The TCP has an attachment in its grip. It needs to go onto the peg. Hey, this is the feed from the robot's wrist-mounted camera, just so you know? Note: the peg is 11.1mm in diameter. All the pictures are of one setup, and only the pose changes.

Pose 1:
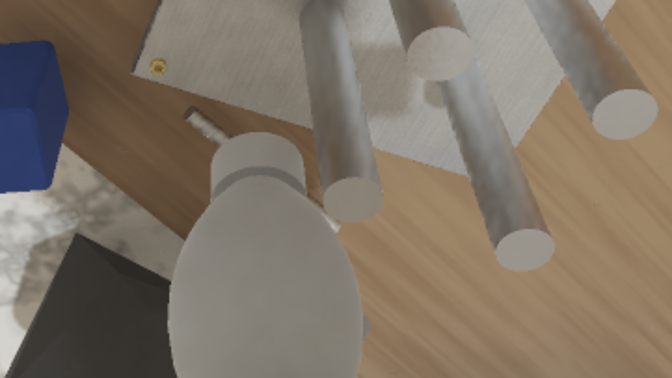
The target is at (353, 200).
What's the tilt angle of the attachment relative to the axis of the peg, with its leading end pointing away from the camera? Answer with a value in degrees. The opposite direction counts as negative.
-1
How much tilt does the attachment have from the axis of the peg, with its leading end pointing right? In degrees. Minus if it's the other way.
0
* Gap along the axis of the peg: 2.6 mm

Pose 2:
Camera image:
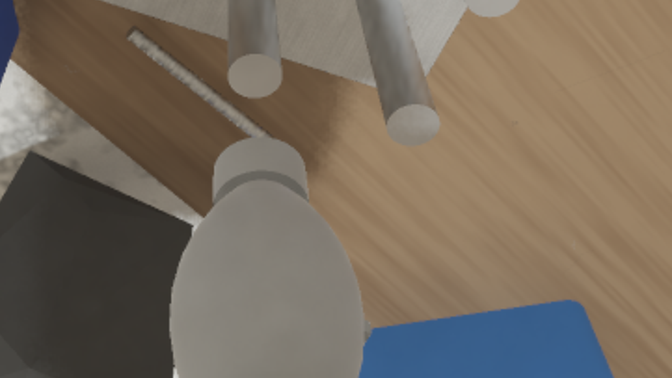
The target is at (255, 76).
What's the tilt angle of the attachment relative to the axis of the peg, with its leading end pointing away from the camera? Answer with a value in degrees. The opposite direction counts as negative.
0
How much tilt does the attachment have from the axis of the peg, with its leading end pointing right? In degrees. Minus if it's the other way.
0
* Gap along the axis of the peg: 26.5 mm

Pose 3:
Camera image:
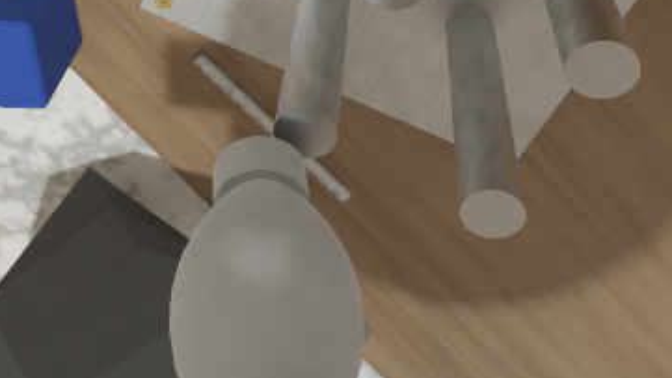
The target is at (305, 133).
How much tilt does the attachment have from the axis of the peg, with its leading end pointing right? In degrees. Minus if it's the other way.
-10
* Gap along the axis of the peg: 3.5 mm

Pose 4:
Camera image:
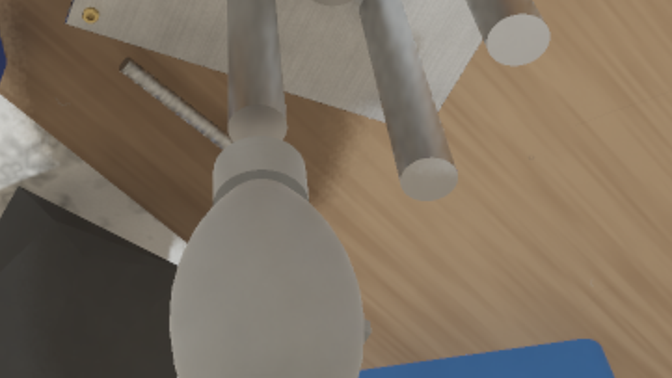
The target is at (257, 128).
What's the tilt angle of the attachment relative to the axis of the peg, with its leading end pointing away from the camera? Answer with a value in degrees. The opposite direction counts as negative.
0
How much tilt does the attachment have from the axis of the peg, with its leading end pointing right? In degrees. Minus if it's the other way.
0
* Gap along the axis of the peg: 10.7 mm
